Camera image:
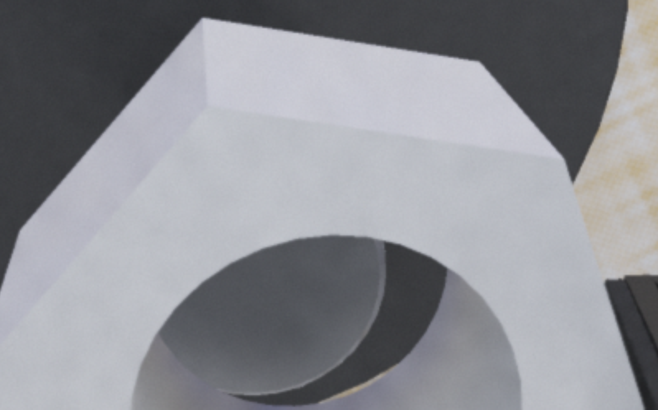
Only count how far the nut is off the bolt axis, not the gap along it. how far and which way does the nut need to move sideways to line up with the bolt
3.5 mm left

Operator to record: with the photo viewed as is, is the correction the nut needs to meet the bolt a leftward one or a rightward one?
Leftward

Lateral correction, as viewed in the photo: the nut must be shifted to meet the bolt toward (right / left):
Left

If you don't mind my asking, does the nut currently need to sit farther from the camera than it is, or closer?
farther

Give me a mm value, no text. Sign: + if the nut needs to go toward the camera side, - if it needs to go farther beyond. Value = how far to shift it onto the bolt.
-4.2

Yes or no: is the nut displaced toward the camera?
Yes
